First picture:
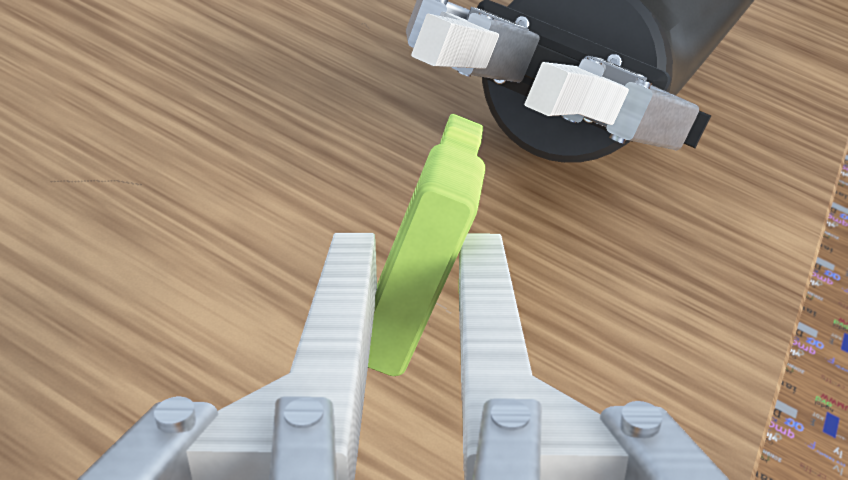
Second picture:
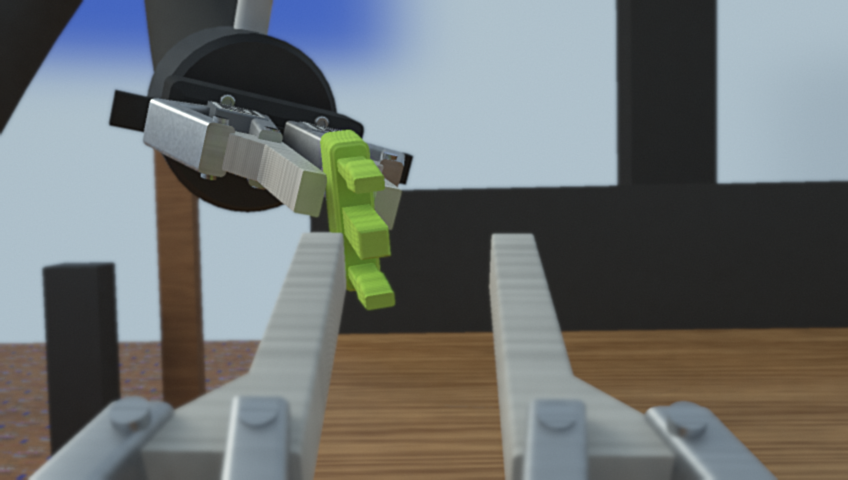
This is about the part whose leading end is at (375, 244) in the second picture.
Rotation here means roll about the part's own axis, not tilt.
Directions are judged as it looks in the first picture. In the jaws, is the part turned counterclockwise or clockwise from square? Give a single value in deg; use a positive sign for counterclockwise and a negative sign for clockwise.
-20
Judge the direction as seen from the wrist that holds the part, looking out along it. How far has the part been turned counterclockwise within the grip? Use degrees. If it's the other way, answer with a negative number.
-20
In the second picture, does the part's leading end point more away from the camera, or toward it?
Toward
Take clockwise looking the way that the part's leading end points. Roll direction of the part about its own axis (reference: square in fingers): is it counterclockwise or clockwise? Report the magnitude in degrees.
20 deg clockwise
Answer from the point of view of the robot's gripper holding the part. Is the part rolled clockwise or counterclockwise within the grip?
Clockwise
